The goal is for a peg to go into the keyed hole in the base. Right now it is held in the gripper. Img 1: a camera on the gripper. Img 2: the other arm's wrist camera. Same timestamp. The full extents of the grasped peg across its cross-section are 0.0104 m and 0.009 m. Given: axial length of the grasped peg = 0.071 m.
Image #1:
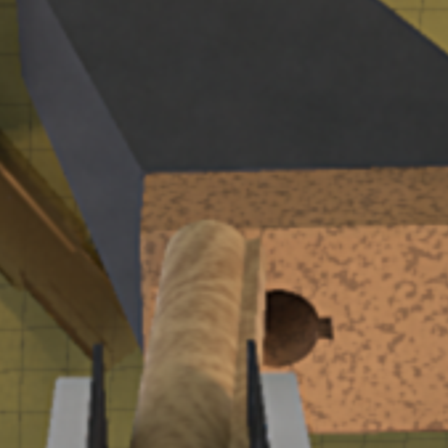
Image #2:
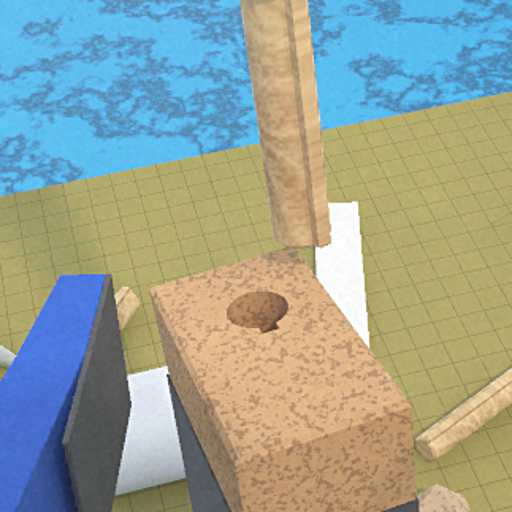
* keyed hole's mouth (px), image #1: x=277, y=328
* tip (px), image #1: x=208, y=258
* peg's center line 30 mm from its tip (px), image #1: x=191, y=389
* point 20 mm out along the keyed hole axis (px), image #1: x=284, y=414
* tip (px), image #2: x=302, y=235
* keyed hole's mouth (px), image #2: x=257, y=309
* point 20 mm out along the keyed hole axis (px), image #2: x=239, y=192
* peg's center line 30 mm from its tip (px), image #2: x=278, y=42
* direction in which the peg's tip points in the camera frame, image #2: [0.13, 0.79, 0.60]
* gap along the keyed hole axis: 5.6 mm
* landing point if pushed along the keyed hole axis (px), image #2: x=306, y=265
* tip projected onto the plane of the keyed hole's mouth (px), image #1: x=208, y=238

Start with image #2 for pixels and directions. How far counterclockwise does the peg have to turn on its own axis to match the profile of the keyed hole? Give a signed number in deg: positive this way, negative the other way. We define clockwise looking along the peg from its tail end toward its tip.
-15

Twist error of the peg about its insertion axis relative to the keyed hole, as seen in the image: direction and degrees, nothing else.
counterclockwise 15°

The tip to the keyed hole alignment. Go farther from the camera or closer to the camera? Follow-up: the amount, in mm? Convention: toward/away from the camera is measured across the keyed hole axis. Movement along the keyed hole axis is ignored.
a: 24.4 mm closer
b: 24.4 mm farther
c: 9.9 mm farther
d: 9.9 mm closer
d

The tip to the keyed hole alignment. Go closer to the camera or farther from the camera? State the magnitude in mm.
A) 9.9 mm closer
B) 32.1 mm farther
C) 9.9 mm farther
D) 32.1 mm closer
A

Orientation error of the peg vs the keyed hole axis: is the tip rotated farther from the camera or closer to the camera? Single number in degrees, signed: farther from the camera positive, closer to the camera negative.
-3

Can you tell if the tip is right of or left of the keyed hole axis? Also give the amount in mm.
right, 8.3 mm

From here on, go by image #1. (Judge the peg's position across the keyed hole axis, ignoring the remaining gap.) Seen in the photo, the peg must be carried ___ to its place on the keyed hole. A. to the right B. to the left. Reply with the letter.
A

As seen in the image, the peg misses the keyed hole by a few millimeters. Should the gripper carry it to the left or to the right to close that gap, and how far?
To the right, 6.9 mm
